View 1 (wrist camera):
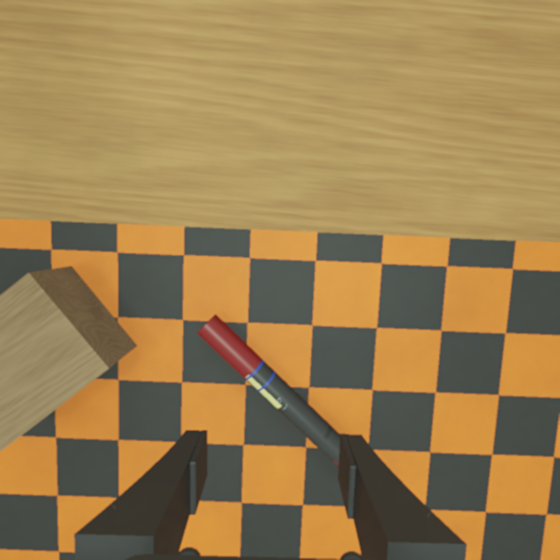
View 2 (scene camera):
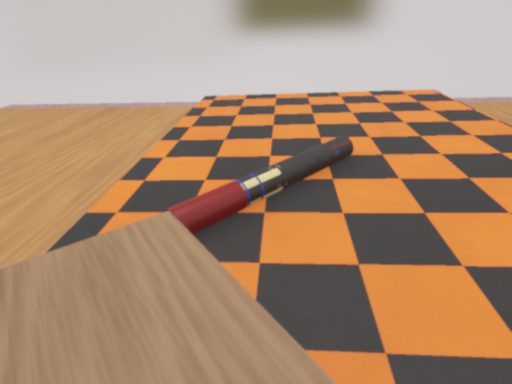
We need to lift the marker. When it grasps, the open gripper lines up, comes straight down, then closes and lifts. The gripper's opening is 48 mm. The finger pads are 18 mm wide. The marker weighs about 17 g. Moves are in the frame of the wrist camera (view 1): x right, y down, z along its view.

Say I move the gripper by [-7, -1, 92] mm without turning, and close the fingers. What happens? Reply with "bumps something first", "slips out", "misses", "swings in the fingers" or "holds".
misses
